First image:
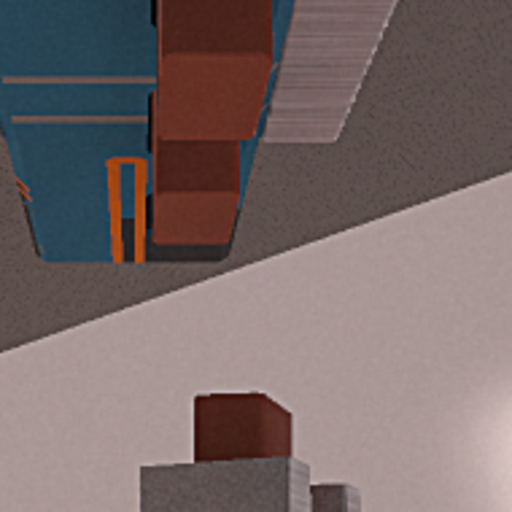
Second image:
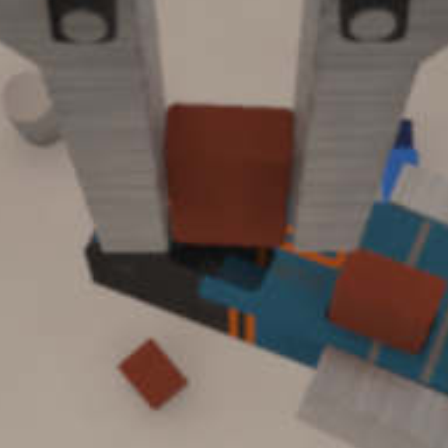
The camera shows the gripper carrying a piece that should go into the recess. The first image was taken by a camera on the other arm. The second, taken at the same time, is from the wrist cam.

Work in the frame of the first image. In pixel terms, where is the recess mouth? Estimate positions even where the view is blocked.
(182, 215)

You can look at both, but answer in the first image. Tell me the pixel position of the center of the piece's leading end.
(245, 404)

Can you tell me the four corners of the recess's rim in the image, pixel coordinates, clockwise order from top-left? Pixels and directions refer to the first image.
(146, 191), (224, 191), (214, 236), (144, 236)

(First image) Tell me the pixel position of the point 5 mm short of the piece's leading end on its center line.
(244, 439)

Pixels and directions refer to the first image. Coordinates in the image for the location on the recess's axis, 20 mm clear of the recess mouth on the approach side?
(183, 344)

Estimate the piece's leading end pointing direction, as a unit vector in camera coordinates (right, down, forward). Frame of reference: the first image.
[0.03, -0.98, 0.19]

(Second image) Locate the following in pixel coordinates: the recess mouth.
(221, 253)

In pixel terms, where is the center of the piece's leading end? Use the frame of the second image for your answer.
(230, 219)

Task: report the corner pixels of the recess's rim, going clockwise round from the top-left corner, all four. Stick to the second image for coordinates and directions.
(186, 212), (279, 247), (257, 295), (163, 259)

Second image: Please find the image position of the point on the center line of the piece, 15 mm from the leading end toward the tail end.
(229, 165)

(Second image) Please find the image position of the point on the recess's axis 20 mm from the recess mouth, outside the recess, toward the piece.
(220, 199)

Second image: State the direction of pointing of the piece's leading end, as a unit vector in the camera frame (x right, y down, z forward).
[0.02, 0.37, 0.93]

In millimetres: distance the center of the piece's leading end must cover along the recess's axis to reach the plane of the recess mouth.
30.1 mm

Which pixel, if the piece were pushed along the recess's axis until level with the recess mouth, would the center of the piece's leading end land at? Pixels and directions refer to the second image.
(231, 299)

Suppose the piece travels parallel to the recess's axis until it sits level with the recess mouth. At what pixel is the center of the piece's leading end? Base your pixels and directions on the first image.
(241, 202)

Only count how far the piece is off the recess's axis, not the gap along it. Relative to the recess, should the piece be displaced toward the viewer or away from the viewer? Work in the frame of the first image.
Away from the viewer

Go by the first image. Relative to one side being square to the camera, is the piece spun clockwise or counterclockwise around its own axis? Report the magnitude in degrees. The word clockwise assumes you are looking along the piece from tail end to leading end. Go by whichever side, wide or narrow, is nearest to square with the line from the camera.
15° counterclockwise

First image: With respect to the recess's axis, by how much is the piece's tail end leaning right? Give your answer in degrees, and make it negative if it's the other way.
-2

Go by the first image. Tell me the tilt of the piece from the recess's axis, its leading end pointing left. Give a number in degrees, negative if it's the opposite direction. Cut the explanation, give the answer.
-2

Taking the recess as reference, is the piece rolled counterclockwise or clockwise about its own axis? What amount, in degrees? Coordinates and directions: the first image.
20° counterclockwise
